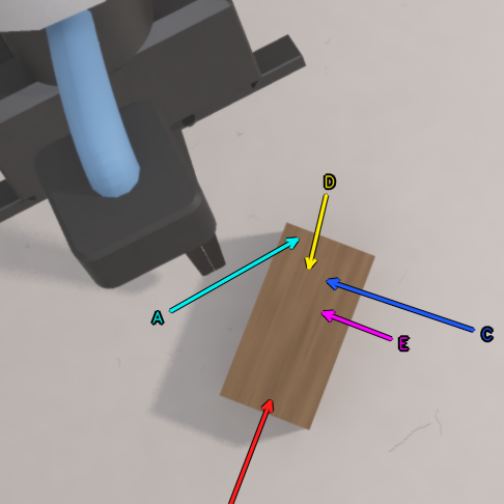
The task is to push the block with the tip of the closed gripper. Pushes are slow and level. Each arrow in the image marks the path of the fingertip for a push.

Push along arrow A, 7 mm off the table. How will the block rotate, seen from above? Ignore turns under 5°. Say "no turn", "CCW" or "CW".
CW

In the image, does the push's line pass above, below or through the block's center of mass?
Above it

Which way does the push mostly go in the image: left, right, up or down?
right

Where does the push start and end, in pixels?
From (171, 310) to (296, 239)
